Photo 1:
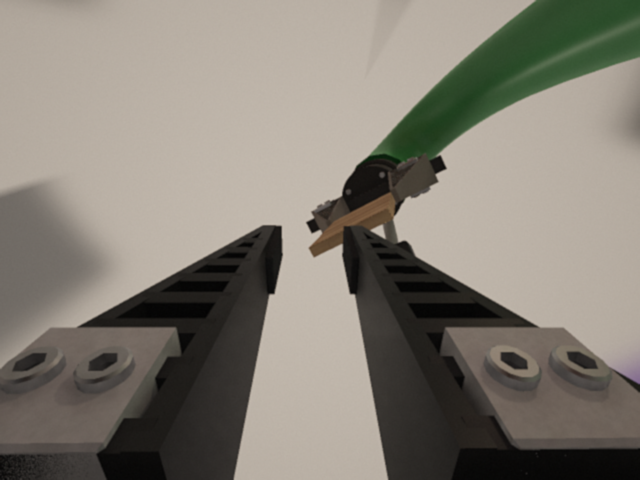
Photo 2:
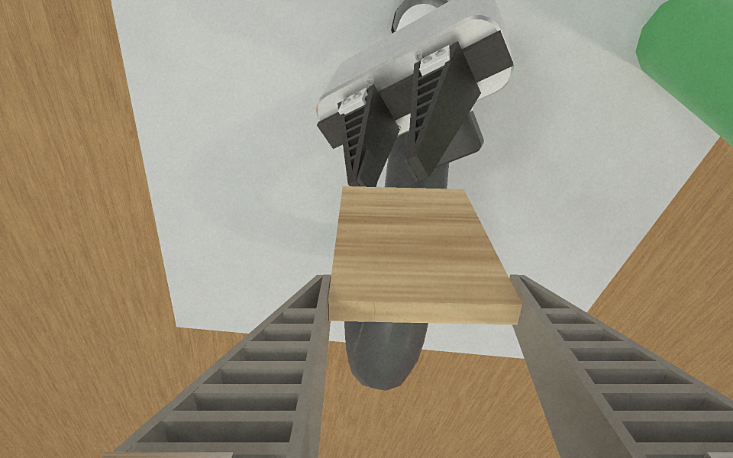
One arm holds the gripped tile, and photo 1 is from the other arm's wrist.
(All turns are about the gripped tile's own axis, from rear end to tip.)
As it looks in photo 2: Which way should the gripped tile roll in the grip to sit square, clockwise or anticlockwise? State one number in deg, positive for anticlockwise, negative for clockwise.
+2
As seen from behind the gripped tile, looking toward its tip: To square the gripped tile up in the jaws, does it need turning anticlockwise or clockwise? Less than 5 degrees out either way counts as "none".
none
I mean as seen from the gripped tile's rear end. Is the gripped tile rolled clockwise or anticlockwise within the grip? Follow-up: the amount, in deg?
2 degrees clockwise
